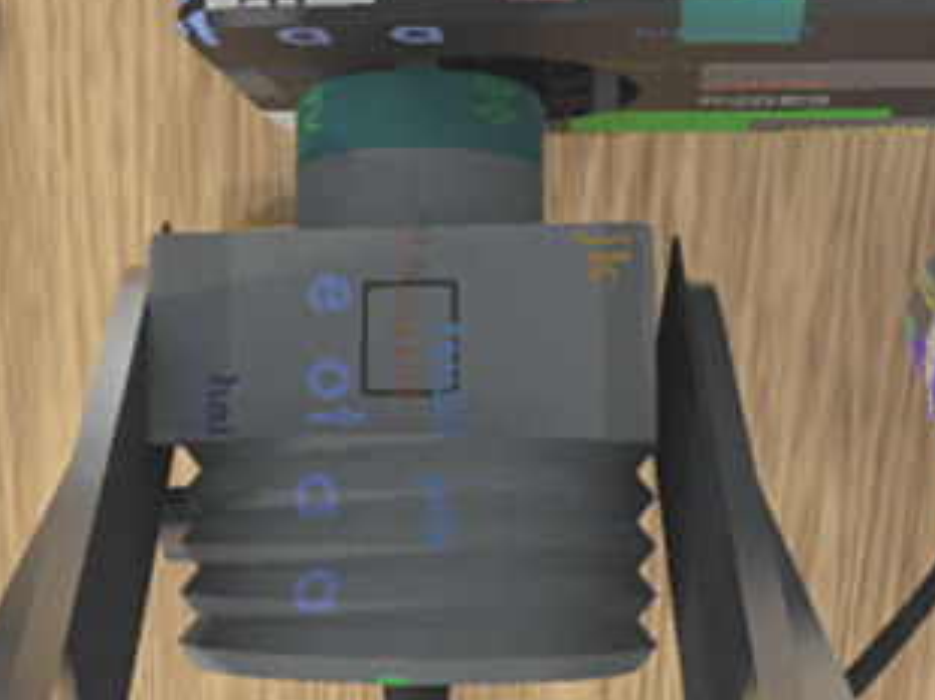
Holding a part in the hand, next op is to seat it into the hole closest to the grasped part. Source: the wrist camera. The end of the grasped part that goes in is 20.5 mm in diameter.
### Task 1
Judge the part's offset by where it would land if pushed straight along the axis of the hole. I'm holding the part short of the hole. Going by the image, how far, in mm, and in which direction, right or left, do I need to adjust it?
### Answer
6 mm, right
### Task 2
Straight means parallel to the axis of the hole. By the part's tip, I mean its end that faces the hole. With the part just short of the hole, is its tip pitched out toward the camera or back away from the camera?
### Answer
Back away from the camera
